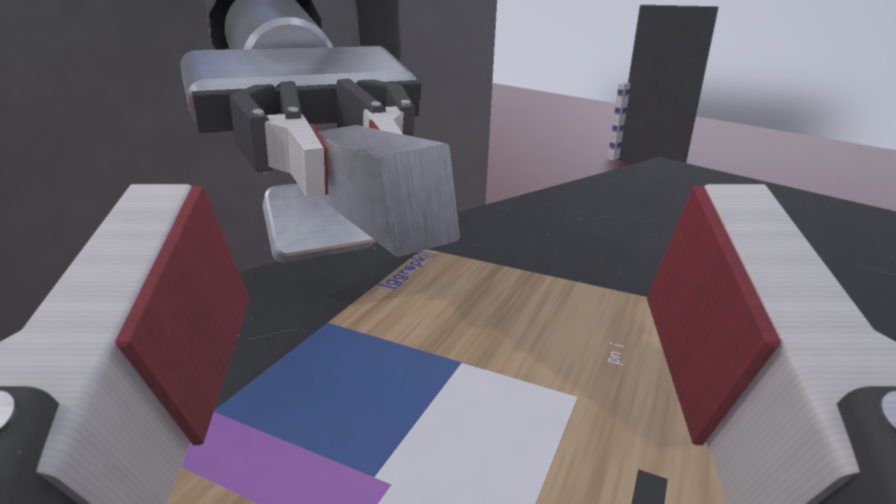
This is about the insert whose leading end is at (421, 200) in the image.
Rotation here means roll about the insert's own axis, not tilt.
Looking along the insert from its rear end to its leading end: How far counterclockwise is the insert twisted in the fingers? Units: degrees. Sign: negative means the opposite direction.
-5
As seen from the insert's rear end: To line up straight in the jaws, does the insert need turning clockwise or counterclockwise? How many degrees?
Counterclockwise, 5°
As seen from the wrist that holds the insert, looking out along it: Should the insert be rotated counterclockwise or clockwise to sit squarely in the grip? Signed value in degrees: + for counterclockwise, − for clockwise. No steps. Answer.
5
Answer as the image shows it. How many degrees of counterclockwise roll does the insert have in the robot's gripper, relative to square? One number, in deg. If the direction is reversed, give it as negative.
5
